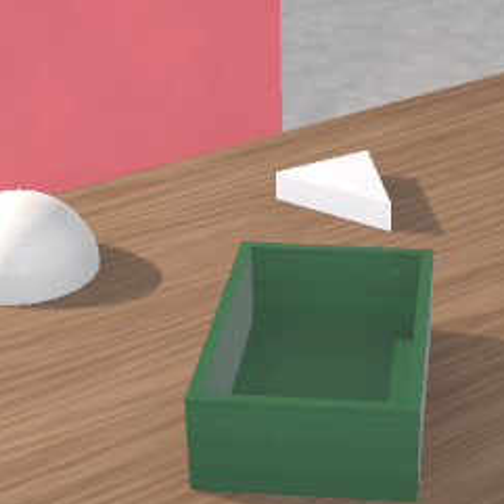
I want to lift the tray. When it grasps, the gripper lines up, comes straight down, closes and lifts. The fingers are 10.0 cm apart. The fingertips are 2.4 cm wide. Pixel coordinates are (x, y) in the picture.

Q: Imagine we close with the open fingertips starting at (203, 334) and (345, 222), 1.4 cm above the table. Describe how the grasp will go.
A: A finger hits the tray on the way in.
